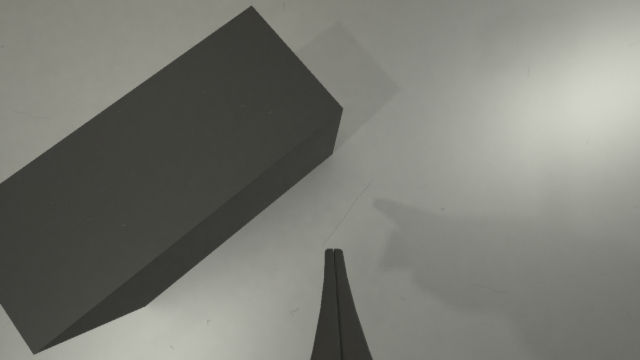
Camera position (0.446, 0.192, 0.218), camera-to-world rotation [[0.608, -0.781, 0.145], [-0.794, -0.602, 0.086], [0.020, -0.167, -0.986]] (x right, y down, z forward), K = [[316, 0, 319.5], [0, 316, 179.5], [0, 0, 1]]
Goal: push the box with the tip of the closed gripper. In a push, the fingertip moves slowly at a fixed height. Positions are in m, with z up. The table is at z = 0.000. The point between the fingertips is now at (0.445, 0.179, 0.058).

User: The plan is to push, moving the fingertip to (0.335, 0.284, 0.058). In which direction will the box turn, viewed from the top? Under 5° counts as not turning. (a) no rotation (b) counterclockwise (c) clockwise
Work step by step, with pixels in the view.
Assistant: The push goes from (333, 251) to (15, 304).
In the view, it goes mostly left.
The center of mass is at (190, 179). Projected to the push's height, it's at (177, 173).
The push's line passes below the center of mass.
Pushing left, below the center of mass, turns it clockwise.
Answer: c

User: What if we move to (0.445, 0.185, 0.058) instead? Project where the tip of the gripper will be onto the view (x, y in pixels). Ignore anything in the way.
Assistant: (324, 244)

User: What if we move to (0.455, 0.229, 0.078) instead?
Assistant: (261, 167)

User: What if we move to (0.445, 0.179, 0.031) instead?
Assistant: (330, 248)
